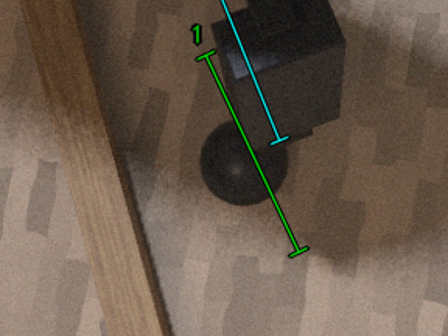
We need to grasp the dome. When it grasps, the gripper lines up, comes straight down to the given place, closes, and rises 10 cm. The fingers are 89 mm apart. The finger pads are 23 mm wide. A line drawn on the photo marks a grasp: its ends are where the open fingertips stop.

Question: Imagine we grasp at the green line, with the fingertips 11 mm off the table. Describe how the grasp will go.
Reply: It slips out of the fingers as they lift.
